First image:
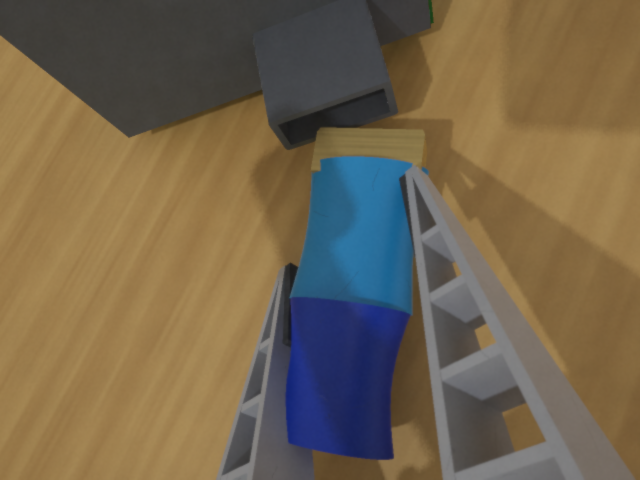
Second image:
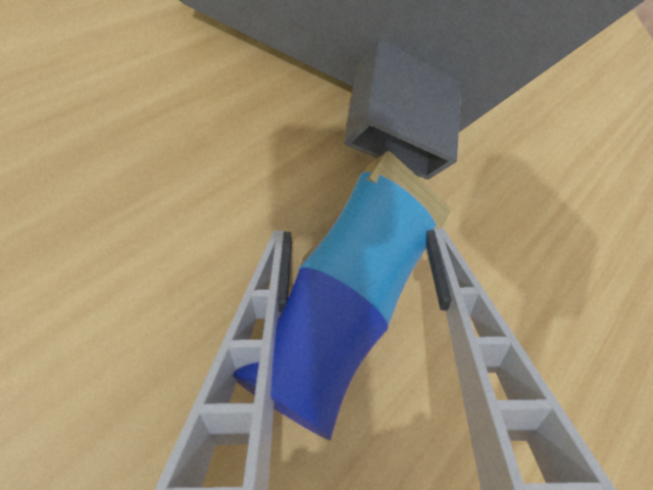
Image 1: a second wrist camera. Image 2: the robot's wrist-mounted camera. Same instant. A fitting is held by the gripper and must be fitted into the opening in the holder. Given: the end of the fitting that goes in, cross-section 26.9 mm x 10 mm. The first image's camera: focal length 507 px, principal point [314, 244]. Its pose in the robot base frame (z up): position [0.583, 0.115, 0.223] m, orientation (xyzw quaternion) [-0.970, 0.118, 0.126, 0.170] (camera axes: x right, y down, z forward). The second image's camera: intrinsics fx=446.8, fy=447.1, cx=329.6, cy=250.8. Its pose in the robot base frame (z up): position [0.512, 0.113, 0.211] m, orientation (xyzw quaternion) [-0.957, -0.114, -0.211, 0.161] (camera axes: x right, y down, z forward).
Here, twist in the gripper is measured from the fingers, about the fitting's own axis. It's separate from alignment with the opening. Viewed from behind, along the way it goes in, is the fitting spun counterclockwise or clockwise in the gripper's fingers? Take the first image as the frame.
clockwise
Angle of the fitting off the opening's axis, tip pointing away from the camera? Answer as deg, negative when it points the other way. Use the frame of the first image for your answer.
-5
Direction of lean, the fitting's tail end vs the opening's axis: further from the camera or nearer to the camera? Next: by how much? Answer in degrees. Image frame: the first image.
further, 5°
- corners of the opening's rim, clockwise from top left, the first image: [277, 124], [383, 88], [390, 111], [291, 145]
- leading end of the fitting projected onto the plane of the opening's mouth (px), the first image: [368, 118]
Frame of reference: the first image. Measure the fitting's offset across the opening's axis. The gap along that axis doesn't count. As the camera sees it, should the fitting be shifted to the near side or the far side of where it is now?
the near side
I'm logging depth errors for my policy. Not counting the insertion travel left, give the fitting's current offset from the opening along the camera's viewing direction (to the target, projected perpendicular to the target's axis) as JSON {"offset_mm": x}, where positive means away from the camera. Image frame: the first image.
{"offset_mm": 4.1}
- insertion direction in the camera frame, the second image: [0.15, -0.92, 0.36]
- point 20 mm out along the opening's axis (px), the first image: [351, 187]
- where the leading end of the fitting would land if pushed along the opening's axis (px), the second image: [412, 168]
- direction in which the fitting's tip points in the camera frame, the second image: [0.49, -0.77, 0.42]
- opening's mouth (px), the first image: [334, 118]
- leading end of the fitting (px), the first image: [373, 137]
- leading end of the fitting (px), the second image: [410, 184]
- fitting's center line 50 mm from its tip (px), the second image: [331, 320]
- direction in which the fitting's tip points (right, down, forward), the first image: [0.16, -0.97, 0.21]
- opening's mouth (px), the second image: [400, 152]
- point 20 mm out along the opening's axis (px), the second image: [393, 212]
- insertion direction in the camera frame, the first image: [-0.19, -0.91, 0.36]
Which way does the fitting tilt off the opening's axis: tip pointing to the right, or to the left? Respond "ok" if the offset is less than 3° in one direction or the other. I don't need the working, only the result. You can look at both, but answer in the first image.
right
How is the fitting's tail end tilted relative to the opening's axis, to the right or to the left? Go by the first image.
left
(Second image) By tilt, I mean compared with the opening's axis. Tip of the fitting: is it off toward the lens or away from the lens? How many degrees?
Away from the lens, 9°
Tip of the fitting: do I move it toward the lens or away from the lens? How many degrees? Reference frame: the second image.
Toward the lens, 9°
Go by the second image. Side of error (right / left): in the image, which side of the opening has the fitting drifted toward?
Right
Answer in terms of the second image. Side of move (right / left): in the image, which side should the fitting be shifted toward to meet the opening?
Left
